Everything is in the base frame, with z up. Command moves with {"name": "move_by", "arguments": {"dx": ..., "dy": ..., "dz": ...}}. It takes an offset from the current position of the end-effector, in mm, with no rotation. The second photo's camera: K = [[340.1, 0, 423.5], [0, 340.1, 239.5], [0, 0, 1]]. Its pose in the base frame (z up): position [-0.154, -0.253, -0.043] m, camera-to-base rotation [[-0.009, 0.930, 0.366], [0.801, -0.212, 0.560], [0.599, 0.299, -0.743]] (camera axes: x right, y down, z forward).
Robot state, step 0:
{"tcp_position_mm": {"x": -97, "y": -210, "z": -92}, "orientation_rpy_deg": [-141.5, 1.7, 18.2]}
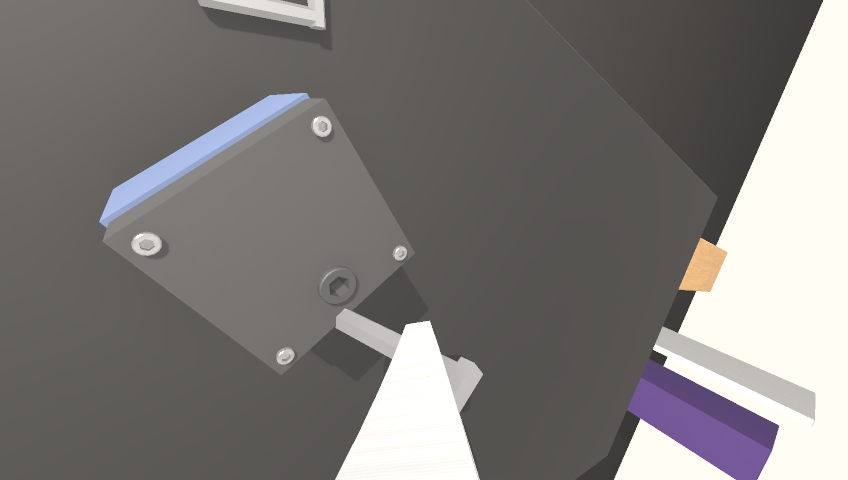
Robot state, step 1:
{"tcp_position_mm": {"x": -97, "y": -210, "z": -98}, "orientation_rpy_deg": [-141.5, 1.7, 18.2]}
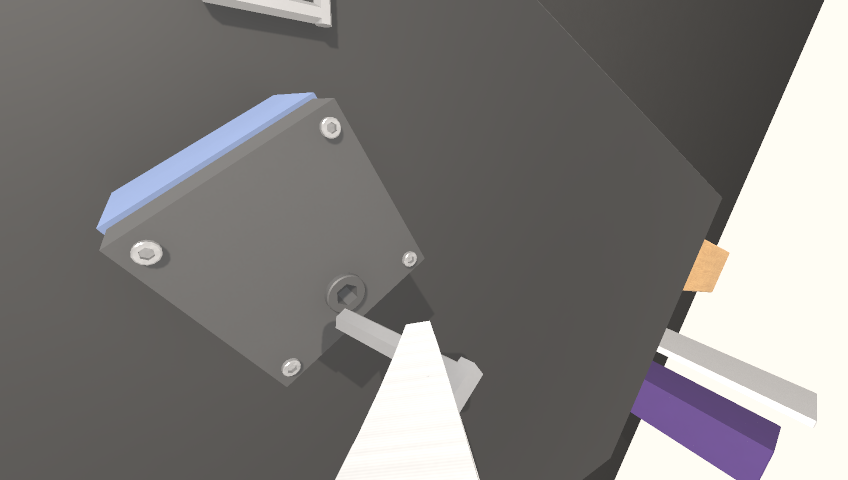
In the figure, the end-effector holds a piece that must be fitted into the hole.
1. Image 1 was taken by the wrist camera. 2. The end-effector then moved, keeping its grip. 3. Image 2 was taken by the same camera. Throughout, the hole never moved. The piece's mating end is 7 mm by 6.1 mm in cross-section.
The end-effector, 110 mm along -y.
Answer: {"name": "move_by", "arguments": {"dx": 0, "dy": -110, "dz": 0}}

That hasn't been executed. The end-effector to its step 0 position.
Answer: {"name": "move_by", "arguments": {"dx": 0, "dy": 0, "dz": 6}}
